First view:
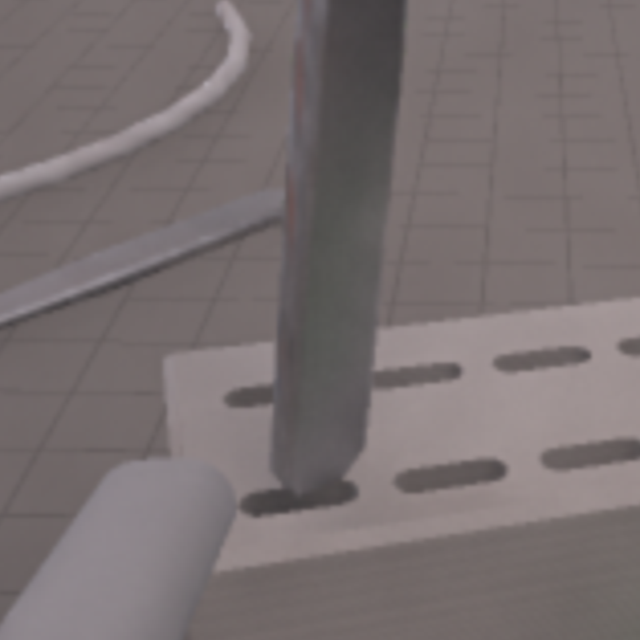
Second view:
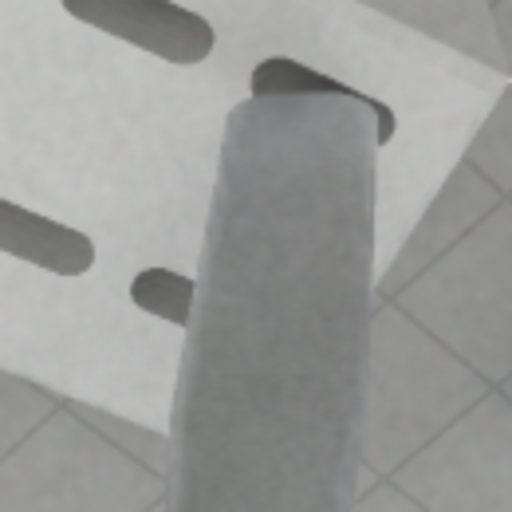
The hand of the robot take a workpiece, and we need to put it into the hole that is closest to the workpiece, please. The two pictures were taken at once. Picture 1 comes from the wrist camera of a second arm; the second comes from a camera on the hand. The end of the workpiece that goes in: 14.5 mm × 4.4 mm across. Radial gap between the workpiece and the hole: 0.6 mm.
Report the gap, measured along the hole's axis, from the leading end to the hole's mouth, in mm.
2.3

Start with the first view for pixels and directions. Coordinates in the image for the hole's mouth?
[299, 498]

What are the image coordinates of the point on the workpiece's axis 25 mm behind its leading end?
[330, 312]

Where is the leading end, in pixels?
[316, 481]

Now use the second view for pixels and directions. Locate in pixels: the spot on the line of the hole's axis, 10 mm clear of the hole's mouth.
[330, 152]

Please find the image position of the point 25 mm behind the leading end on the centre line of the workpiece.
[291, 217]

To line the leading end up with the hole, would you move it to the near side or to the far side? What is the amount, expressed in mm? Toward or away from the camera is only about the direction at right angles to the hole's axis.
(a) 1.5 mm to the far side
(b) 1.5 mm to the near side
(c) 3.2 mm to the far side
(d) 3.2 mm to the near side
a

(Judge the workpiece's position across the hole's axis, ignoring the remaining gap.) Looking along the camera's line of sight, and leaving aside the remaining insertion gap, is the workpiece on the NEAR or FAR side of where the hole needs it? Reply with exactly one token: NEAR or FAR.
NEAR

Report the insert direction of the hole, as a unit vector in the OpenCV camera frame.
[-0.05, -0.60, 0.80]

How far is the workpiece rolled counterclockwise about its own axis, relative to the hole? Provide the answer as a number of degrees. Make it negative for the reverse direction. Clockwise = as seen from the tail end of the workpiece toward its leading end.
30

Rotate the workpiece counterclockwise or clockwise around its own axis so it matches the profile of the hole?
clockwise

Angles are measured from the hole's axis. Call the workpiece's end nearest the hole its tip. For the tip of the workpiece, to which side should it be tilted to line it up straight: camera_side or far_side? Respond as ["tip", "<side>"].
["tip", "camera_side"]

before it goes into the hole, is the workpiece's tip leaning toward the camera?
no

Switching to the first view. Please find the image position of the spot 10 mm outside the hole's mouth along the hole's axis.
[293, 434]

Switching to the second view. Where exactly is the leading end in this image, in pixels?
[303, 104]

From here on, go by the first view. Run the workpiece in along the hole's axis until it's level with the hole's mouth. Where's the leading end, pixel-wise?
[318, 495]

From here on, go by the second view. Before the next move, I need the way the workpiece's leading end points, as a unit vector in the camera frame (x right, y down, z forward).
[0.06, -0.54, 0.84]

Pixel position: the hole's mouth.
[323, 104]

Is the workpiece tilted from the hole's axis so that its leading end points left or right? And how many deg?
6 degrees right

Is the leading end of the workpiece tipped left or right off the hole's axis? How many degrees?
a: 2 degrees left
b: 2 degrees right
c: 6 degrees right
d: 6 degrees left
c

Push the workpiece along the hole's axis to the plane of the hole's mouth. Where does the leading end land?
[302, 93]
